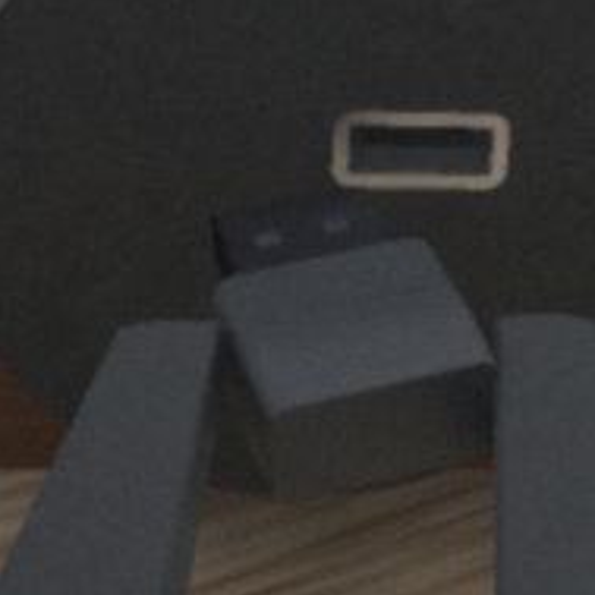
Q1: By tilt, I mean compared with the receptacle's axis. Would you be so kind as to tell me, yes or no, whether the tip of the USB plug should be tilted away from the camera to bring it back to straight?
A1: No

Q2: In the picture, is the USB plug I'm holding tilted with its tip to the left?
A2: Yes

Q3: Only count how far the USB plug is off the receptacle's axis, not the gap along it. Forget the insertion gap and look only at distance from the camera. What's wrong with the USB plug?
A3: Too far from the camera.

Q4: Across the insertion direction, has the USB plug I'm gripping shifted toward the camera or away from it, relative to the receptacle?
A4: It has shifted away from the camera.

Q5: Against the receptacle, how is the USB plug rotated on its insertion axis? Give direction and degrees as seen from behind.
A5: Anticlockwise 6°

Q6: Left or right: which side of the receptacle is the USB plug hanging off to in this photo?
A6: left

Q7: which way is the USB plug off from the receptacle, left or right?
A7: left
